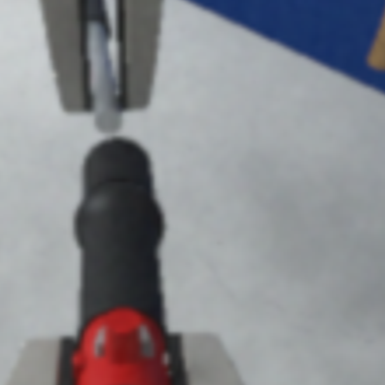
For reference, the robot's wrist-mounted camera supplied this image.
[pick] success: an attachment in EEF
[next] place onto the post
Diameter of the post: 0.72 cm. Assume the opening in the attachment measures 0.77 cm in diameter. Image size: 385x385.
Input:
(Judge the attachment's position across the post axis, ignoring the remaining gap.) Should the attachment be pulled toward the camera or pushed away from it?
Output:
pushed
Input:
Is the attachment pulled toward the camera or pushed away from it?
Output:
pulled
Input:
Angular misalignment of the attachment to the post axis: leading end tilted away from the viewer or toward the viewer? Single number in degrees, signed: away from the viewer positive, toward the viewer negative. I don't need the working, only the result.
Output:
5
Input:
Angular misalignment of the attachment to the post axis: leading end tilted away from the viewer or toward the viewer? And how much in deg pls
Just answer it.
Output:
Away, 5°
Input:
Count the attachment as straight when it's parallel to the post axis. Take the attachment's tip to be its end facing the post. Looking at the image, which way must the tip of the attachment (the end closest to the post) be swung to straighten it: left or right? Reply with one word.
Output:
left
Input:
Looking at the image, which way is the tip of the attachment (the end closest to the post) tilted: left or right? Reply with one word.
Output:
right
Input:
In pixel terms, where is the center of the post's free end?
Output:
x=109, y=122
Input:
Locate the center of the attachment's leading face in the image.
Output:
x=117, y=168
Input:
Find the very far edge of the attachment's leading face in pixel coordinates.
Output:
x=122, y=198
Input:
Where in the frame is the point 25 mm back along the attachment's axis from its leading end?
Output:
x=119, y=222
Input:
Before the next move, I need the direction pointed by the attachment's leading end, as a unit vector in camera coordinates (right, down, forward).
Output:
[-0.04, -0.48, 0.88]
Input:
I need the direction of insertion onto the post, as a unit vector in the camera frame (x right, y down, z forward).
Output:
[-0.10, -0.54, 0.83]
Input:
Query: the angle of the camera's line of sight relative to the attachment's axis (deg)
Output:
25°
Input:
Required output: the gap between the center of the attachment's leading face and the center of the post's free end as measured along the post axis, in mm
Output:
27.8 mm
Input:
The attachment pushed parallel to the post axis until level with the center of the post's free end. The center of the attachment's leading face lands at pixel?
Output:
x=108, y=113
